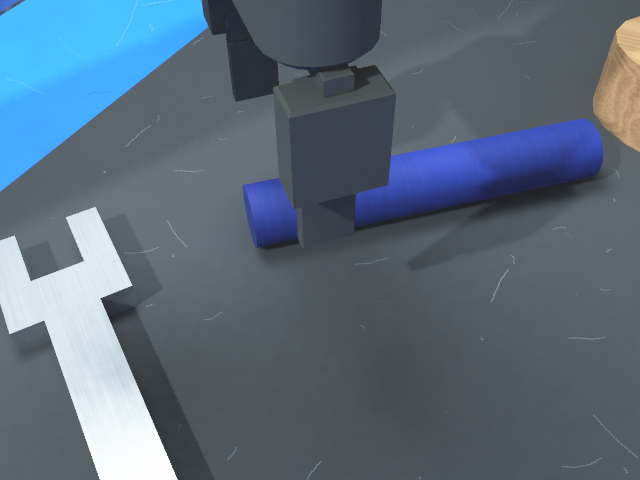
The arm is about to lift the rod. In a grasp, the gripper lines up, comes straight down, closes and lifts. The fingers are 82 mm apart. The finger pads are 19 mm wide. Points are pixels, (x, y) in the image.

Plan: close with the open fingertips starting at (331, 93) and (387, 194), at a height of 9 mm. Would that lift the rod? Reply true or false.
false
